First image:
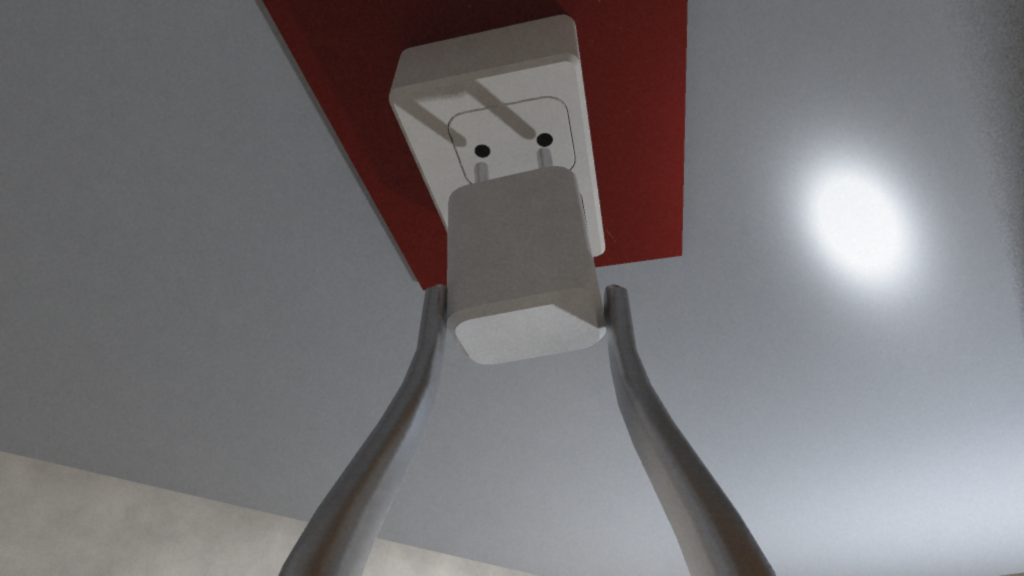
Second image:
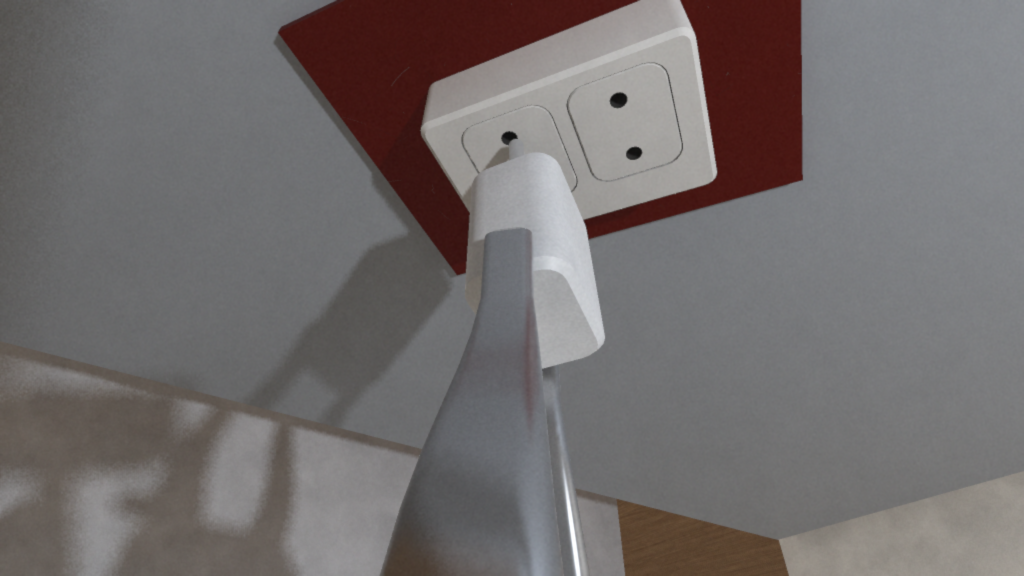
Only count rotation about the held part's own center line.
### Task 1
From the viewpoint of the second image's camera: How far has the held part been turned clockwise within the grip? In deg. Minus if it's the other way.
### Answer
-12
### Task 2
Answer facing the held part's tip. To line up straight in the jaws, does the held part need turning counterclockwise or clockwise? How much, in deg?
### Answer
12° counterclockwise
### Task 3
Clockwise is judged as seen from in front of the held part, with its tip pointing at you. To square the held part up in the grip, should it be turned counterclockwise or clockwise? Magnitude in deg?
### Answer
12° counterclockwise
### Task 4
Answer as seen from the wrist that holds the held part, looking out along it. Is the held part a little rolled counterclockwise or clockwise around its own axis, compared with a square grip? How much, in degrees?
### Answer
12° counterclockwise
